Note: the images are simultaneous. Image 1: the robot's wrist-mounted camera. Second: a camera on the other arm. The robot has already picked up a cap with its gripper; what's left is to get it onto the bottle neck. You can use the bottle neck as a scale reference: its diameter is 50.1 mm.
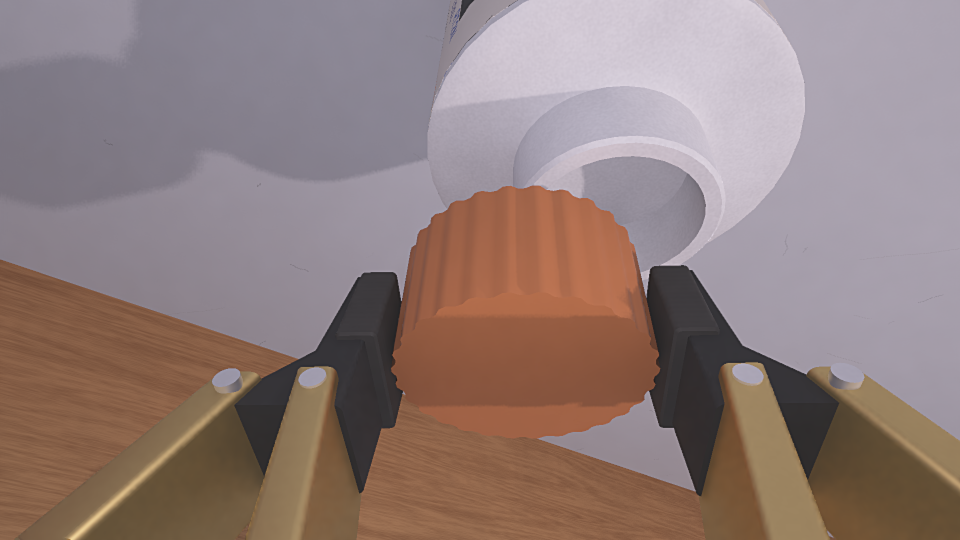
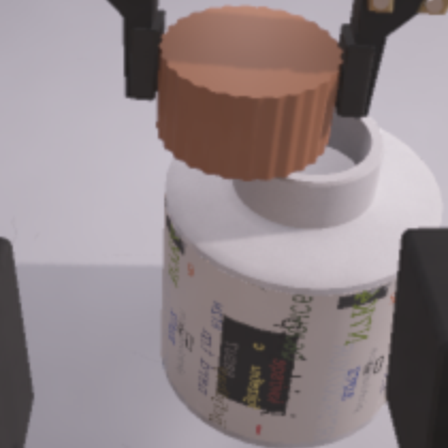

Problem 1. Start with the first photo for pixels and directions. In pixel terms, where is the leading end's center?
(521, 274)
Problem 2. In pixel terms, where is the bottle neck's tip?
(616, 224)
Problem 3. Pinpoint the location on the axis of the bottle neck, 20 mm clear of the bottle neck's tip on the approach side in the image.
(626, 289)
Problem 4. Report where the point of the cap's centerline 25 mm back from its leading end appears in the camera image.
(523, 358)
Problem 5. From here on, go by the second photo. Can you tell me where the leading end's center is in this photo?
(241, 129)
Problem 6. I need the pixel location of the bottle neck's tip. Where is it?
(310, 135)
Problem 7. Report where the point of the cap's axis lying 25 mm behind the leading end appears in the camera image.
(249, 62)
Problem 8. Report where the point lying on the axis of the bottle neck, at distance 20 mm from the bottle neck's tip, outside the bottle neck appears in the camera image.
(317, 86)
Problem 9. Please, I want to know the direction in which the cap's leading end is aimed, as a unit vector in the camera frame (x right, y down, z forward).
[-0.02, 0.76, 0.65]
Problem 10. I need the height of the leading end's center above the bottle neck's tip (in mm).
8 mm
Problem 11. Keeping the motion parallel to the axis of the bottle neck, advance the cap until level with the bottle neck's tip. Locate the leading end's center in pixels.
(240, 147)
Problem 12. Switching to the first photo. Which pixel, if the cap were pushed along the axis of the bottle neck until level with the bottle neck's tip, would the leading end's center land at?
(521, 251)
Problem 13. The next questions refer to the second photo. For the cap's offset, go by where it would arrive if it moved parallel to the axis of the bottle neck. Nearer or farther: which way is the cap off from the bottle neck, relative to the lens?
Nearer
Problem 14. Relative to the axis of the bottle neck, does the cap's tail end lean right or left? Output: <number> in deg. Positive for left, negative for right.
-0.6
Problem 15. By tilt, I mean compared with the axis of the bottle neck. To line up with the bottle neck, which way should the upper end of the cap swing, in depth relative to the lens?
Toward the lens
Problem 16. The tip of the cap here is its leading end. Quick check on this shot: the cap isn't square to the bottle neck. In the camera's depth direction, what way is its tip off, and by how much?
Toward the camera, 3.4°
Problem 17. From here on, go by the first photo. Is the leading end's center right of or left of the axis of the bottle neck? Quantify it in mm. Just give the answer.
Left, 24 mm
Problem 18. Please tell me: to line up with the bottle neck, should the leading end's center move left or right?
Right
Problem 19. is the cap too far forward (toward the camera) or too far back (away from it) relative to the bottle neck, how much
too far back, 7 mm
